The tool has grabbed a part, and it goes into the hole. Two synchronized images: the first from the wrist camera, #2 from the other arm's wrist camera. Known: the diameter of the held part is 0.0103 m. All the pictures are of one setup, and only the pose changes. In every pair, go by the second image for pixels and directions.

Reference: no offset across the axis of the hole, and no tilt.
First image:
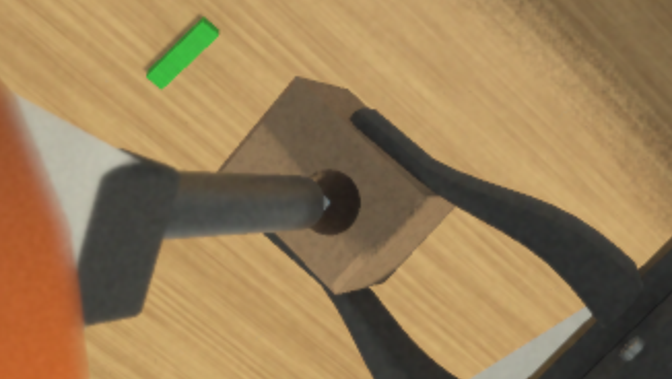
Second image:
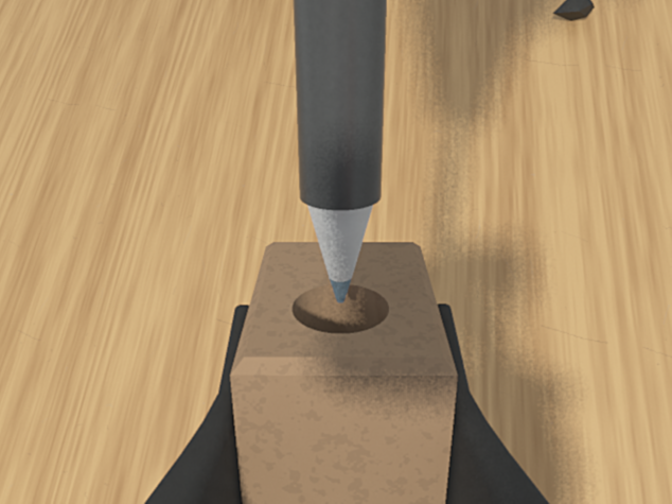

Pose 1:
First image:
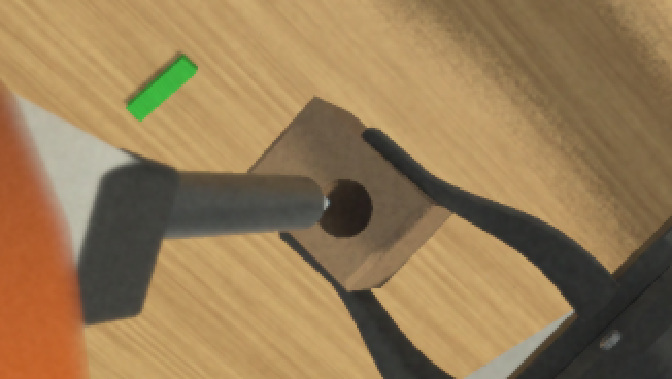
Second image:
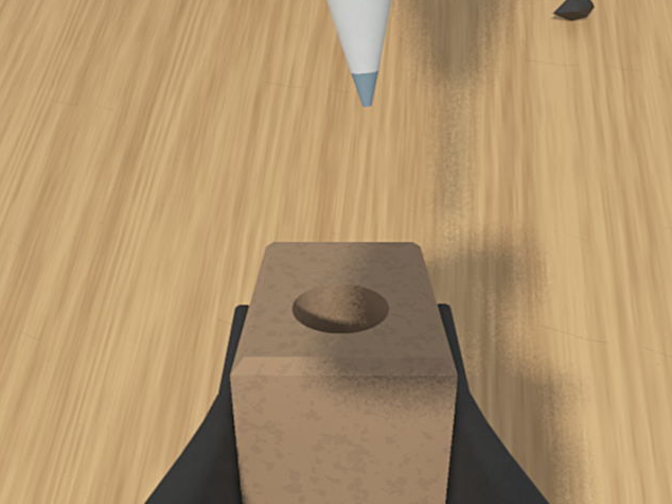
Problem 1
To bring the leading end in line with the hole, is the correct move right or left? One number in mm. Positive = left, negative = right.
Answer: +3
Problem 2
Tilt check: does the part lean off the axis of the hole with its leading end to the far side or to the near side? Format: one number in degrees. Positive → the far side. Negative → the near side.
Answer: -0.9
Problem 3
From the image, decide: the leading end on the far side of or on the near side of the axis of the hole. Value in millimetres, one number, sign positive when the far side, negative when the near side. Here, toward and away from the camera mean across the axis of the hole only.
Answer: -3
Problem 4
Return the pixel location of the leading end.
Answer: [367, 106]
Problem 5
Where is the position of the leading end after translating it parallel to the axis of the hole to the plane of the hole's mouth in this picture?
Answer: [363, 319]
